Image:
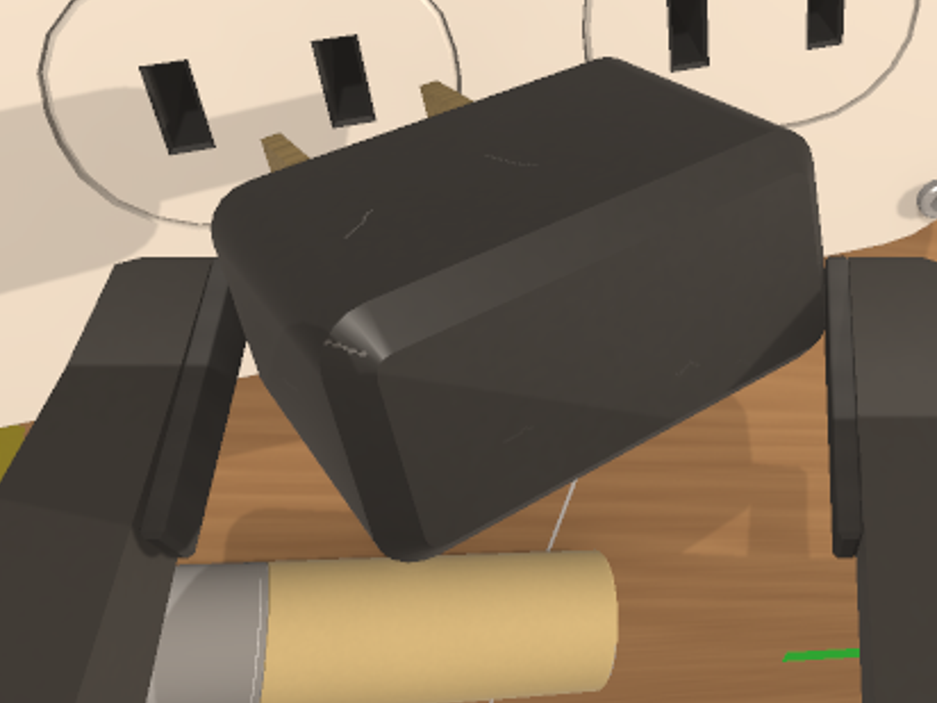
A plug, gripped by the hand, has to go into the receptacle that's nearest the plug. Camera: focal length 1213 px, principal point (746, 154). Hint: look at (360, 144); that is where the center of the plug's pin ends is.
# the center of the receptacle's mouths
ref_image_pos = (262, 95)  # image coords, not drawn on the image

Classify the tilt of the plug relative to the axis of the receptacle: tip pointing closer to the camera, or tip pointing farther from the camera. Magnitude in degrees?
16 degrees farther
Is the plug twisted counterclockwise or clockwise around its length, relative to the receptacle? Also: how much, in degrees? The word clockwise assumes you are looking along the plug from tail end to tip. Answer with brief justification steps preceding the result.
Across its tip, its midline runs from (270, 175) to (443, 114)
Matched to the receptacle, that would run from (270, 174) to (444, 116)
So it's rolled about 1° counterclockwise
Answer: 1 degree counterclockwise
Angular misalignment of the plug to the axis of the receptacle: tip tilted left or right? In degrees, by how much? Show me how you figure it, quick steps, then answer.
Tip at (360, 144)
30 mm back along its center line: (537, 278)
If it were straight, that would be at (382, 420)
The difference has a component of 153.5 px right
At about 17.18 px/mm, that's 153.5 / 17.18 = 8.9 mm
Its tail end leans asin(8.9 / 30) = 17° that way, so its tip points left
Answer: 17 degrees left
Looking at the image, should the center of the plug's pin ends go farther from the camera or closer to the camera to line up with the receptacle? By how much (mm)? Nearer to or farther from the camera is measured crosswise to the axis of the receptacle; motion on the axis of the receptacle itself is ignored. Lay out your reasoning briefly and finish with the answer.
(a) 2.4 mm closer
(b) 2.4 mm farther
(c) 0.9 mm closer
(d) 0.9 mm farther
Tip at (360, 144), receptacle at (262, 95)
Gap along the axis ≈ 6.1 mm
Pushed straight in, it lands at (357, 103)
Its miss has a component of 9.2 px farther from the camera
Scale that way ≈ 10.55 px/mm
Offset = 9.2 / 10.55 = 0.9 mm
Answer: c
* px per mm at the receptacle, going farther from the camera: 10.7
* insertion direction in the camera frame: [-0.29, -0.55, 0.78]
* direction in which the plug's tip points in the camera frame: [-0.59, -0.27, 0.76]
